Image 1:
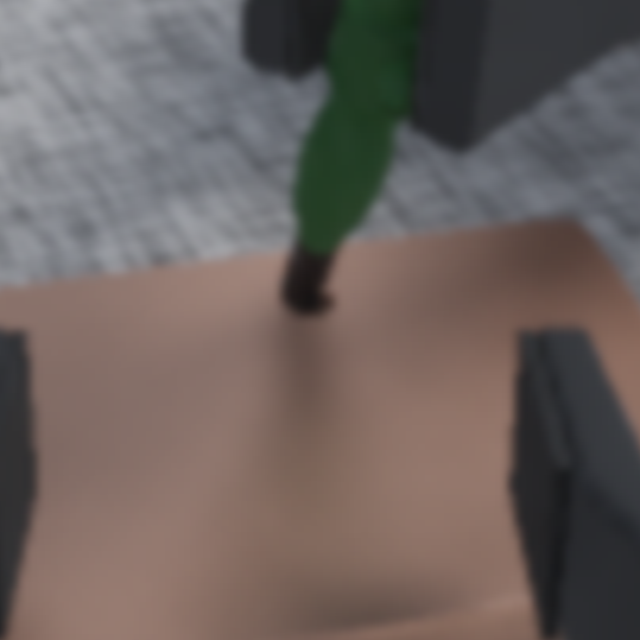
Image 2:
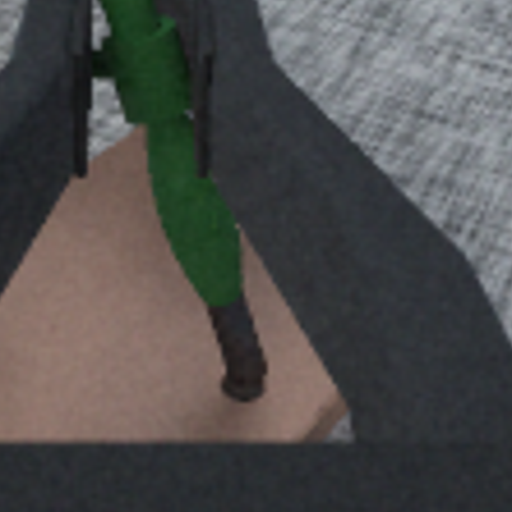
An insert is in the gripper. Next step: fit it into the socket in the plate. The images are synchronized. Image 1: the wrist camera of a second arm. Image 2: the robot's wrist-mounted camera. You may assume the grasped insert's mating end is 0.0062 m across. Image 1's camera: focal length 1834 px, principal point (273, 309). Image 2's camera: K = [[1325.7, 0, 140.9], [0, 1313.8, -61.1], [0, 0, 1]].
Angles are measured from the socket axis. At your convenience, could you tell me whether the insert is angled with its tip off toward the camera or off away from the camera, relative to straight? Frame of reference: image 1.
Away

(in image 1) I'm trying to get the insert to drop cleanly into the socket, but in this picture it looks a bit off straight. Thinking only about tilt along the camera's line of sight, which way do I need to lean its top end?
Away from the camera

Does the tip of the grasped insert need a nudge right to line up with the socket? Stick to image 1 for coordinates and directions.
yes

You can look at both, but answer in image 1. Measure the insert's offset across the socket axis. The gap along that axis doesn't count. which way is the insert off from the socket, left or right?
left
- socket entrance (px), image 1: (309, 300)
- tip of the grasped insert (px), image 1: (299, 294)
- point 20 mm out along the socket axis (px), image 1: (318, 176)
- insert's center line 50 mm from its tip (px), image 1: (380, 53)
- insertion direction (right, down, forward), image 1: [-0.05, 0.78, 0.62]
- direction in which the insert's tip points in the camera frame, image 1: [-0.17, 0.52, 0.84]
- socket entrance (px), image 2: (243, 384)
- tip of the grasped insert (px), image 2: (249, 374)
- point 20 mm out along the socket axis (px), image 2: (247, 283)
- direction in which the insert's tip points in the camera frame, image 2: [0.29, 0.93, 0.24]
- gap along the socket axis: 1 mm
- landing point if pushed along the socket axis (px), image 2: (249, 380)
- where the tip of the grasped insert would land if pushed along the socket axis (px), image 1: (299, 301)

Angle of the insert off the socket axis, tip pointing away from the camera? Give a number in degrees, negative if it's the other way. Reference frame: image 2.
-10

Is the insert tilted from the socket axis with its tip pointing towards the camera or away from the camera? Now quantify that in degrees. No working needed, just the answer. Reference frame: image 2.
towards, 10°
